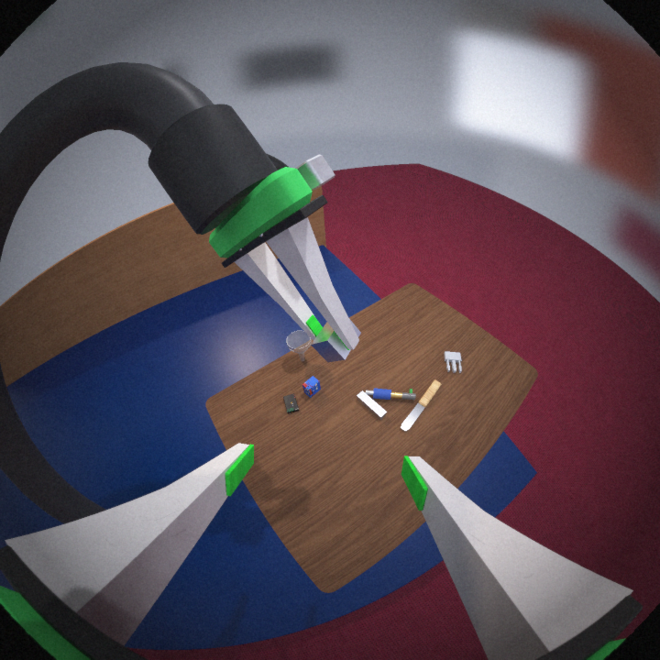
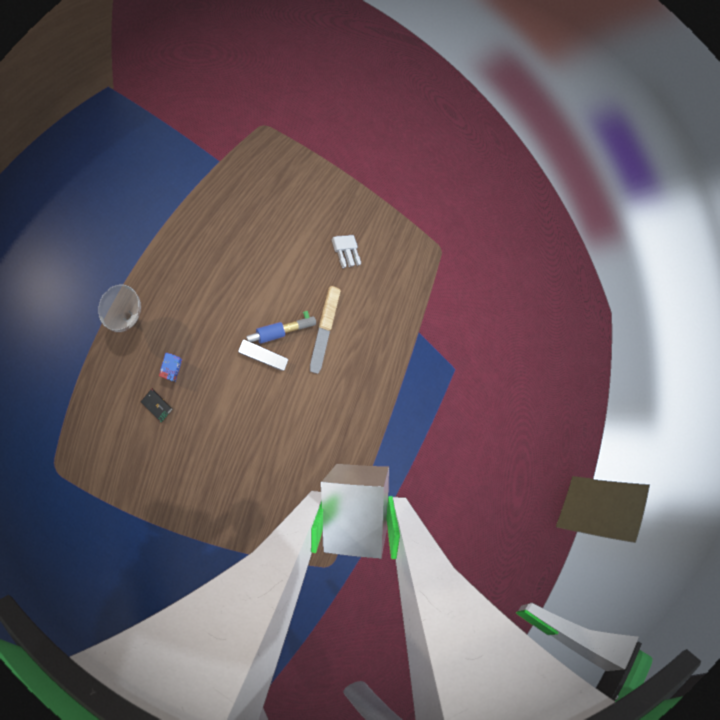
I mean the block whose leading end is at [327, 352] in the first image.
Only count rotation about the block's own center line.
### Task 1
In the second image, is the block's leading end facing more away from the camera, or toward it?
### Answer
away
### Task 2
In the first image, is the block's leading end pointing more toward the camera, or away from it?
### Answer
toward
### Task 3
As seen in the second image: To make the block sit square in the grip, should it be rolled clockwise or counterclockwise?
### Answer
counterclockwise
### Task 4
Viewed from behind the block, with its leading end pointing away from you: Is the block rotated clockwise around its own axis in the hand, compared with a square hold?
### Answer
yes
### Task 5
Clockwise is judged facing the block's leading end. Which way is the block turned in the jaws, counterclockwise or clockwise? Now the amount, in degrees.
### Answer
counterclockwise, 9 degrees
